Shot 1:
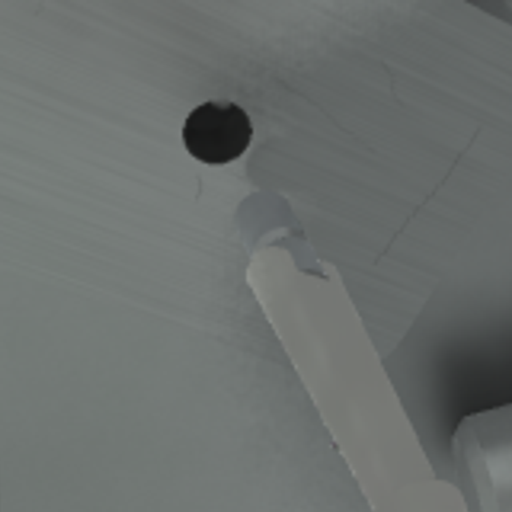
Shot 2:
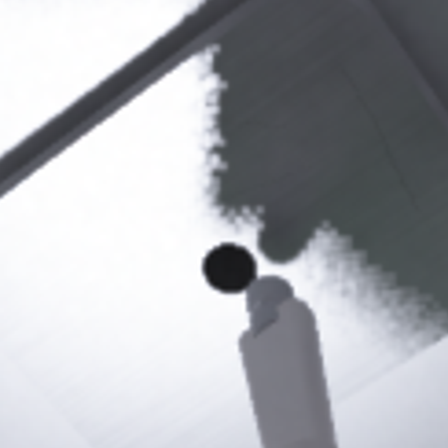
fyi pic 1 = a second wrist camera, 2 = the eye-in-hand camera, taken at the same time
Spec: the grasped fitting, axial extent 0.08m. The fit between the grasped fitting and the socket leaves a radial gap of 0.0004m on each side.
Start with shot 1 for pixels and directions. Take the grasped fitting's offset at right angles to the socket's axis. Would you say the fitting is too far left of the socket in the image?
No

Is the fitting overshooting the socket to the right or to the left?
right

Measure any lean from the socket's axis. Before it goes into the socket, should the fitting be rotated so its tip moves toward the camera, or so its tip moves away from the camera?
It should be rotated so its tip moves away from the camera.

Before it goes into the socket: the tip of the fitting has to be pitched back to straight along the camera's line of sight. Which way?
Away from the lens

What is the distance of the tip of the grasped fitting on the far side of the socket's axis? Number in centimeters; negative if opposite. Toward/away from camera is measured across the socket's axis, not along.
+0.5

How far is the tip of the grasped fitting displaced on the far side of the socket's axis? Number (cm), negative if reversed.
+0.5
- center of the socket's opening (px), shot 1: (217, 132)
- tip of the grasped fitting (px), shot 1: (261, 214)
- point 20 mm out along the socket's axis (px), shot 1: (262, 252)
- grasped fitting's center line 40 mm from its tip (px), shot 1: (412, 508)
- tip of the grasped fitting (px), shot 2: (270, 297)
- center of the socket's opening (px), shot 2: (229, 269)
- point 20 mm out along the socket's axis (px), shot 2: (220, 354)
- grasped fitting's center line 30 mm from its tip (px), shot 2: (295, 423)
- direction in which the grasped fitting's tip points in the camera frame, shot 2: [-0.11, -0.57, 0.81]
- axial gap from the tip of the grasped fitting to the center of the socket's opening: 0.8 cm
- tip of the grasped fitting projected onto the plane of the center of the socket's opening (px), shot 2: (272, 266)
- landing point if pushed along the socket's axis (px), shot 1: (244, 170)

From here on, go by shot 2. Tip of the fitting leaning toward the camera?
No

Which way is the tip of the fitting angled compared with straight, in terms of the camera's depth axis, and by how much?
Away from the camera, 4°
